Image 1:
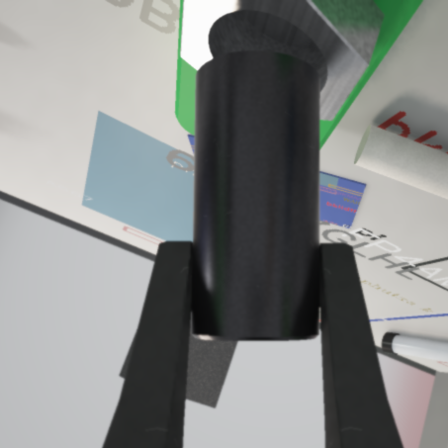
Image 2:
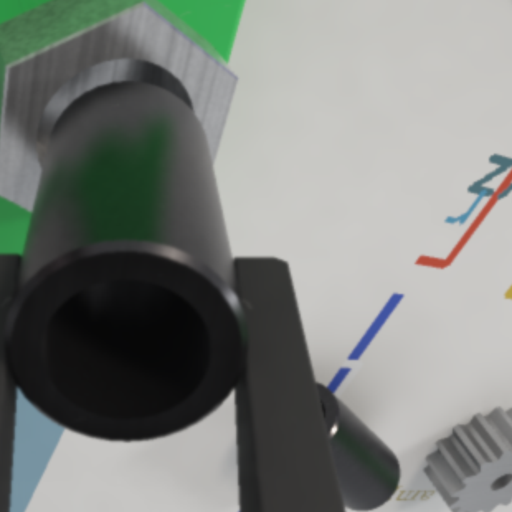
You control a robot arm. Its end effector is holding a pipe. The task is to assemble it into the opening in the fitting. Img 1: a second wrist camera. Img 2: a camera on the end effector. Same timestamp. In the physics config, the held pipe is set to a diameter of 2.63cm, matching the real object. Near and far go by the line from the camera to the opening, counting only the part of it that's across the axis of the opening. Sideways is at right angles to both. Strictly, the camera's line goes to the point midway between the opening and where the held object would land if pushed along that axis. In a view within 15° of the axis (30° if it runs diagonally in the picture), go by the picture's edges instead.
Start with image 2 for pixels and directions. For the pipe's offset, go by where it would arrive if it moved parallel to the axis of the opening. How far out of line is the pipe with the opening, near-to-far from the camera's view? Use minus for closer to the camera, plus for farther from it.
+1 mm
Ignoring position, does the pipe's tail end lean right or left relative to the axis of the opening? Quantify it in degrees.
11° left
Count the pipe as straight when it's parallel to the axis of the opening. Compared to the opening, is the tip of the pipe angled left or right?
Right.
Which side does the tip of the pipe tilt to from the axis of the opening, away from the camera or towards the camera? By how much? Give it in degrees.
18° away
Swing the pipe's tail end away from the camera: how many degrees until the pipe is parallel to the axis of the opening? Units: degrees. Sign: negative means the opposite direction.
18
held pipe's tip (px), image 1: [258, 82]
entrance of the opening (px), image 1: [267, 61]
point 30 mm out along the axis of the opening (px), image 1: [221, 182]
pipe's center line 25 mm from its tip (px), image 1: [256, 199]
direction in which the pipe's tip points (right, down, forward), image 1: [0.01, -1.00, 0.05]
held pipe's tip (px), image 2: [128, 162]
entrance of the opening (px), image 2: [117, 136]
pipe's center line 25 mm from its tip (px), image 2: [128, 232]
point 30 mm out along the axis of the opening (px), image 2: [178, 246]
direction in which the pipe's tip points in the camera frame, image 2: [-0.03, -0.54, 0.84]
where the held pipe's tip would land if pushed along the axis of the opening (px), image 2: [117, 142]
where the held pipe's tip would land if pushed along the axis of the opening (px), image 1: [267, 58]
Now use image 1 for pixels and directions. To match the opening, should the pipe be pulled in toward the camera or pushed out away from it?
Pushed out
